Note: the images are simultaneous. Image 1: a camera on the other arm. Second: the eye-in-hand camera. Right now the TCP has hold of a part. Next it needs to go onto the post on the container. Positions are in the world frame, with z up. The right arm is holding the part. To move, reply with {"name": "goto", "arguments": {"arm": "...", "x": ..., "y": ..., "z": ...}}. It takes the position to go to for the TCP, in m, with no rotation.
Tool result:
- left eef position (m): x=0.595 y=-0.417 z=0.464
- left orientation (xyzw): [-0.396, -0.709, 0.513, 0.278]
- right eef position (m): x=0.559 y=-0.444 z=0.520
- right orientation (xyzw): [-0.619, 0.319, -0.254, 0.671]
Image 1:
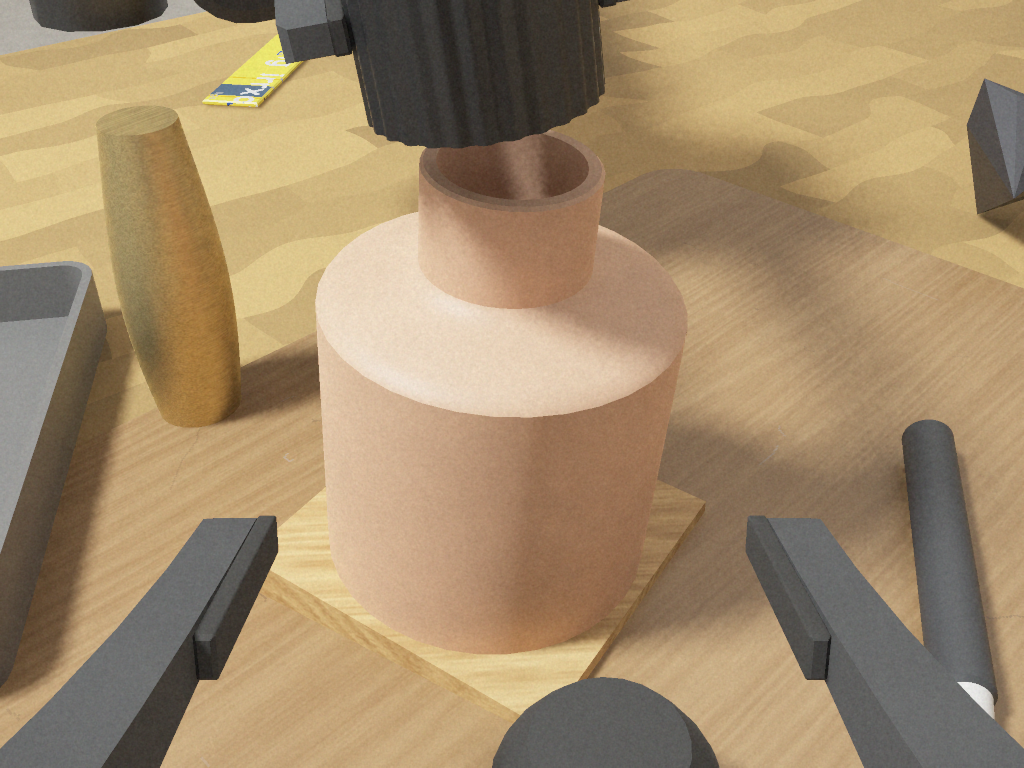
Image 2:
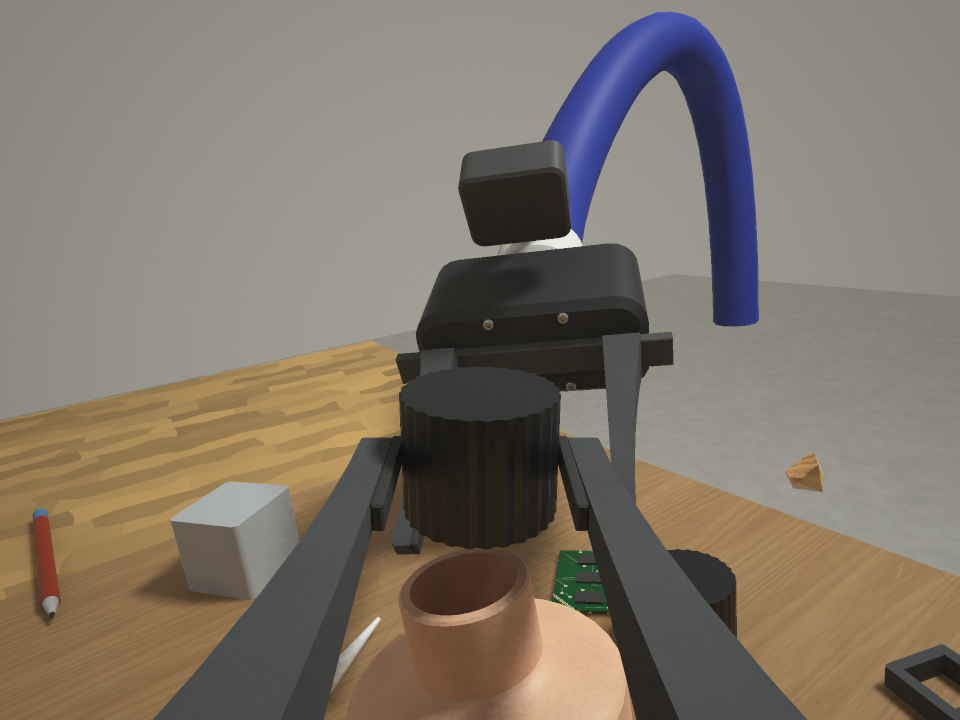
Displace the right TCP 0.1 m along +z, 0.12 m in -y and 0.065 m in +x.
{"name": "goto", "arguments": {"arm": "right", "x": 0.624, "y": -0.564, "z": 0.620}}
